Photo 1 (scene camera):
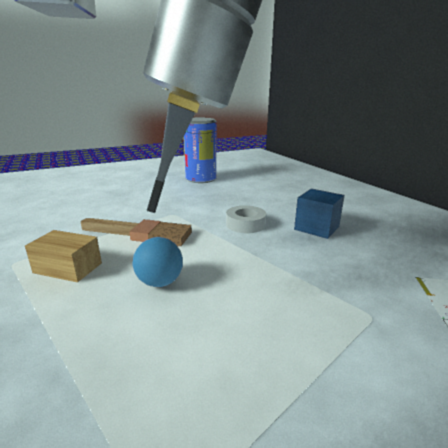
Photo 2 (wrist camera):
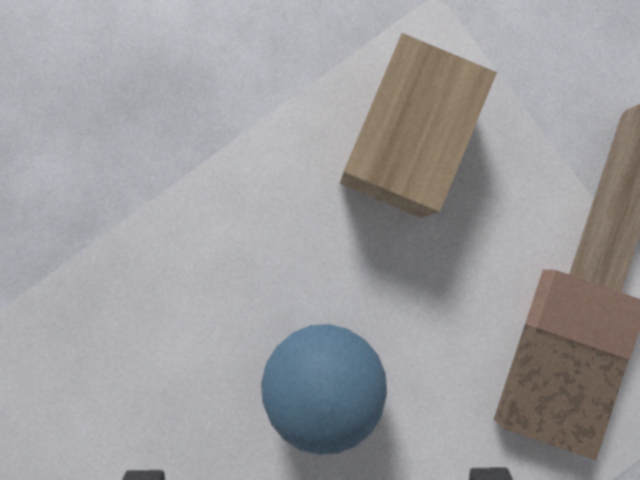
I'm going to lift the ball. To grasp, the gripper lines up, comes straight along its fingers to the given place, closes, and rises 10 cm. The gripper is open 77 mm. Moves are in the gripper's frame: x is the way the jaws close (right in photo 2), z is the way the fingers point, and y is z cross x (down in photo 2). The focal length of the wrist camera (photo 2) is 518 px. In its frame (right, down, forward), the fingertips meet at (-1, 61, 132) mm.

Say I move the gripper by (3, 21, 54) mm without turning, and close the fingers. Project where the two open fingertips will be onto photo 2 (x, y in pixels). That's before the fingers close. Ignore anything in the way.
(221, 415) and (431, 414)

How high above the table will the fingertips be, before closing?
42 mm

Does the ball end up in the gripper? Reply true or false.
false
